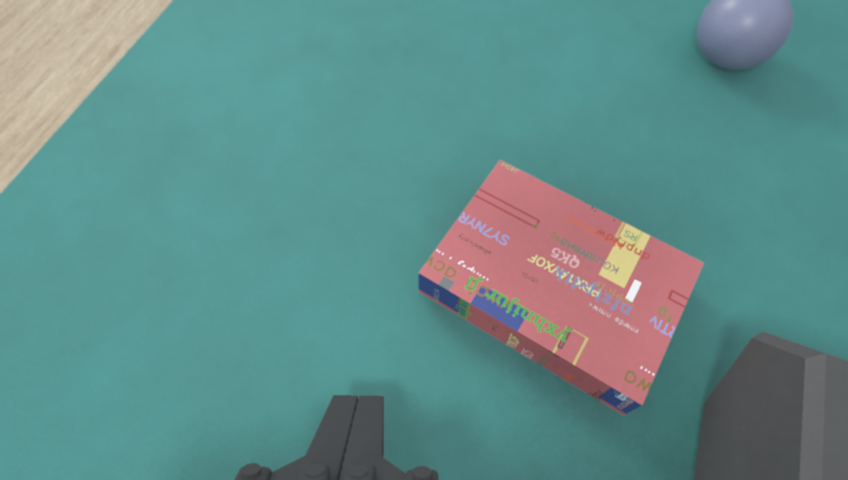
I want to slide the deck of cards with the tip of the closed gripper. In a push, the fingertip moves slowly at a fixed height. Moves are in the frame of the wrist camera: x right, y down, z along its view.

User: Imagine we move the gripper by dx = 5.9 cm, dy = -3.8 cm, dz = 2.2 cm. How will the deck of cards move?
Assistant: It slides along with almost no turn.

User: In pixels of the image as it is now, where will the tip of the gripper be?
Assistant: [529, 298]

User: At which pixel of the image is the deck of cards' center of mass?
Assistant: [557, 277]

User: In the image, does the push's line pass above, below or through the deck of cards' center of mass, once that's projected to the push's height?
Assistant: Through it
